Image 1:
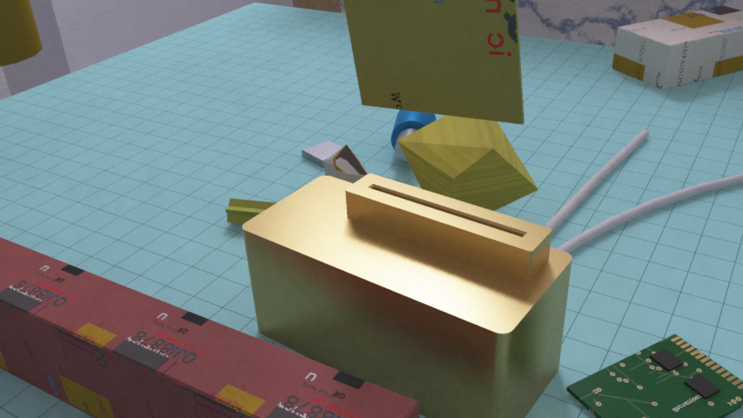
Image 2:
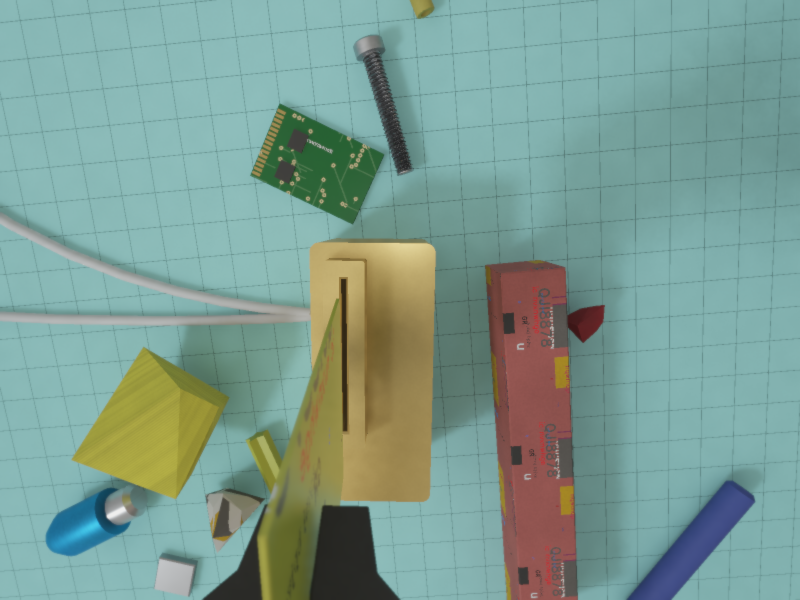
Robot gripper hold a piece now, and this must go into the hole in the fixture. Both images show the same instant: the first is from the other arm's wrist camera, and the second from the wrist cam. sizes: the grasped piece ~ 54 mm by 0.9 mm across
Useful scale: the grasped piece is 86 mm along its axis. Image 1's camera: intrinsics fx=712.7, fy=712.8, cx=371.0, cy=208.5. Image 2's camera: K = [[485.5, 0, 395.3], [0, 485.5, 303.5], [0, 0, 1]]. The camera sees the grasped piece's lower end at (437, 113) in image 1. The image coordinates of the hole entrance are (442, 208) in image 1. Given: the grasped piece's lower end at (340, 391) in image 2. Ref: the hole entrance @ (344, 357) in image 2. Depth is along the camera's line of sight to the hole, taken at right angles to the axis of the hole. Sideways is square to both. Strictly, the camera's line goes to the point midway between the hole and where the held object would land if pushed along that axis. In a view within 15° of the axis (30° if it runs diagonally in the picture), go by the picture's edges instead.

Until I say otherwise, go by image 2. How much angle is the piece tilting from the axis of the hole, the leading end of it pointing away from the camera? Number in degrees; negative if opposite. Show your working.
Leading end at (340, 391)
50 mm back along its center line: (318, 514)
If it were straight, that would be at (303, 488)
The difference has a component of 20.6 px away from the camera
At about 5.1 px/mm, that's 20.6 / 5.1 = 4.0 mm
Its tail end leans asin(4.0 / 50) = 5° that way, so its leading end points toward the camera
So: -5
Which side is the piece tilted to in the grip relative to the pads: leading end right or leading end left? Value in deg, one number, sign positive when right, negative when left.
-3
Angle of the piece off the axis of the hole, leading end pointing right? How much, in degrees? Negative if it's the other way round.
-5
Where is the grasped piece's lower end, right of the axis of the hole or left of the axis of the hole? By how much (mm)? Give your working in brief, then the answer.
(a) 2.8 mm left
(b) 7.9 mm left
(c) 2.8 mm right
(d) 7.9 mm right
Leading end at (340, 391), hole at (344, 357)
Gap along the axis ≈ 32.9 mm
Pushed straight in, it lands at (352, 358)
Its miss has a component of 8.1 px right
Scale that way ≈ 2.89 px/mm
Offset = 8.1 / 2.89 = 2.8 mm
So: c
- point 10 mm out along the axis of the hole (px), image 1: (442, 180)
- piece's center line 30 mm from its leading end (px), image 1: (424, 9)
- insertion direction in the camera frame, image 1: [0.04, 0.86, 0.51]
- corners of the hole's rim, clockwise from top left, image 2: (340, 280), (346, 280), (347, 431), (342, 430)
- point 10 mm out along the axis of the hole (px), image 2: (340, 366)
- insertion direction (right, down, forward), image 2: [0.02, -0.17, 0.99]
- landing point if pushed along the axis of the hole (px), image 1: (436, 212)
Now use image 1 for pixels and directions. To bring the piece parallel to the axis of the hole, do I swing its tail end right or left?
right
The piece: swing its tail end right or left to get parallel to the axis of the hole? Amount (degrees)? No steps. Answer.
right, 7°
